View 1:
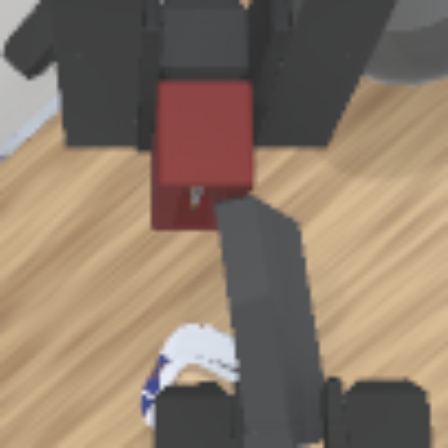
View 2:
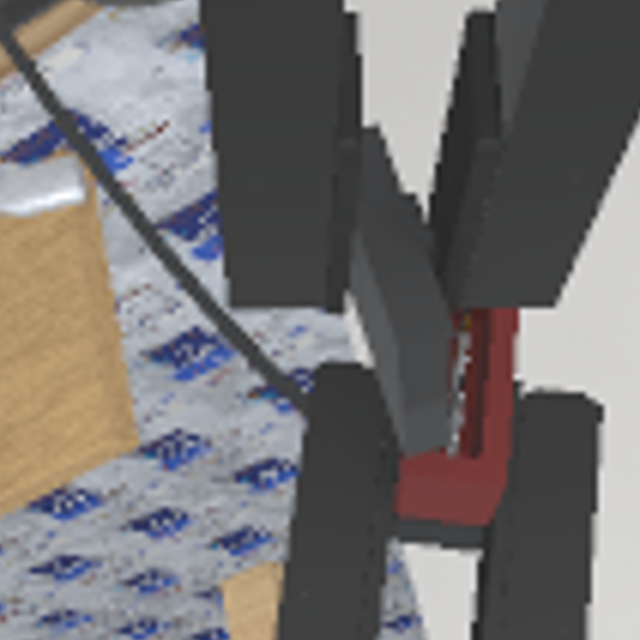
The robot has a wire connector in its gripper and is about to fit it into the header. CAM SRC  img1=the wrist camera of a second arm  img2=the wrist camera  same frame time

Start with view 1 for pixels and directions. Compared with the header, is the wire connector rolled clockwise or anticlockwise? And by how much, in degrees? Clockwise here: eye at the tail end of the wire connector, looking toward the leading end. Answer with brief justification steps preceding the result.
Across its leading end, its midline runs from [241, 215] to [278, 208]
Matched to the header, that would run from [240, 214] to [278, 210]
So it's rolled about 23° anticlockwise
So: 23° anticlockwise
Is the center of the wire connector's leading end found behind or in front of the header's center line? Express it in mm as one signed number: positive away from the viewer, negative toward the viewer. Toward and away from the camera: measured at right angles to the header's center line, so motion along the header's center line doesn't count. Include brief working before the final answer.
View 1: leading end at [259, 212], header at [197, 209]
View 2: leading end at [395, 363], header at [465, 361]
Let g be the gap along the axis, d the offset away from view 1's camera, and s the offset to the right in view 1
s ≈ 8.0 mm
In view 1 it looks 0.5 mm out along the axis: 0.98 g + 0.2 d - 0.01 s = 0.5
In view 2 it looks -2.4 mm out along the axis: 0.46 g + 0.86 d - 0.24 s = -2.4
Solving: g = 0.8 mm, d = -1.0 mm
So: -1.0
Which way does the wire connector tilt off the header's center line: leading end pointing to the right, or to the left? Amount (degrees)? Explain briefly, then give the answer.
Leading end at [259, 212]
20 mm back along its center line: [283, 369]
If it were straight, that would be at [265, 370]
The difference has a component of 17.9 px to the right
At about 8.17 px/mm, that's 17.9 / 8.17 = 2.2 mm
Its tail end leans asin(2.2 / 20) = 6° that way, so its leading end points to the left
So: 6° left
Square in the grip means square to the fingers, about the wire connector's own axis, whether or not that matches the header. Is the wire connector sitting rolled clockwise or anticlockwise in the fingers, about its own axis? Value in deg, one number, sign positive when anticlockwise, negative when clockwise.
14
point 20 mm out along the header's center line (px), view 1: [200, 365]
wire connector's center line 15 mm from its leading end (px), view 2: [391, 299]
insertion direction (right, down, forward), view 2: [0.00, 0.49, 0.87]
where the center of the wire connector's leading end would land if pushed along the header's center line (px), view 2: [395, 366]
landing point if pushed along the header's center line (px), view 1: [259, 206]
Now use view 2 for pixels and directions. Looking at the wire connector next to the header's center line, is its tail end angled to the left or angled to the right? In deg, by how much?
6° left
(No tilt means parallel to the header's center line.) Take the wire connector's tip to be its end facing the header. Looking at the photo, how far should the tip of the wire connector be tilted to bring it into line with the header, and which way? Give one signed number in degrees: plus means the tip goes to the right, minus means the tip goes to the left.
-6°
